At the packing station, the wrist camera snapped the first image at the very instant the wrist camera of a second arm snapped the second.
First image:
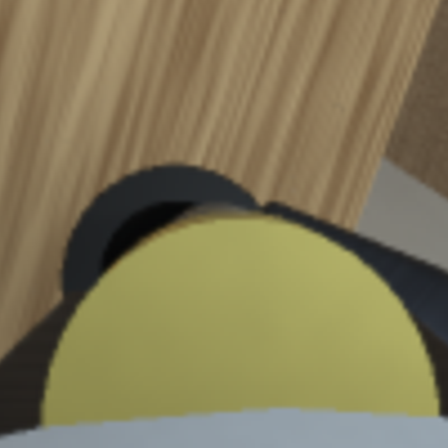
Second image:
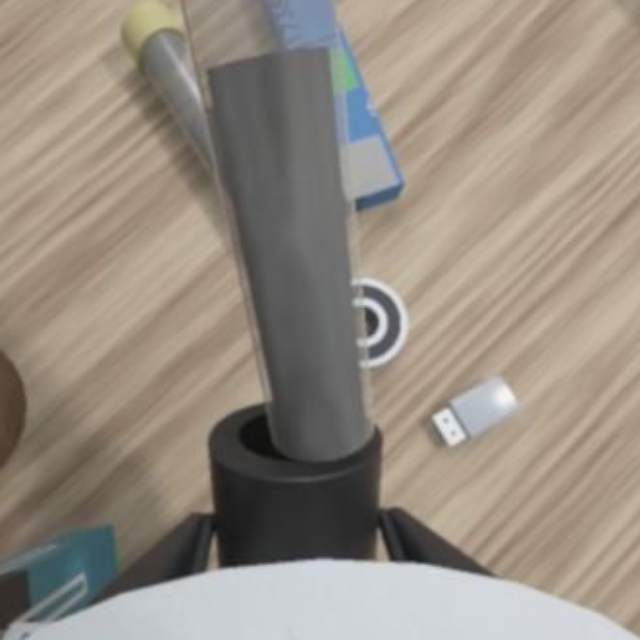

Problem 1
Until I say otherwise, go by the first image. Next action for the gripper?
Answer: Tilt the held test tube's tail end 11° toward the top of the picture, pivoting on its tip. Move the held test tube 7.1 mm to the left. Then push it straight in.
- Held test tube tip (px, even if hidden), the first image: [217, 267]
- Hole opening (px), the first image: [173, 274]
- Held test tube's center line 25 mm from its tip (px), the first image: [219, 281]
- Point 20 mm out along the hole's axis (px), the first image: [170, 259]
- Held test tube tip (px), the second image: [323, 433]
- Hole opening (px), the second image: [295, 432]
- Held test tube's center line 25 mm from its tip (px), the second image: [305, 318]
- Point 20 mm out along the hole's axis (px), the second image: [293, 341]
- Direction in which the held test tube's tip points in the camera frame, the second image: [0.16, 0.86, 0.48]
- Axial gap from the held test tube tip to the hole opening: 2.0 mm
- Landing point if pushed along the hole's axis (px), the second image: [323, 441]
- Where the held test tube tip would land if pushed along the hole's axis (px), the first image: [216, 268]
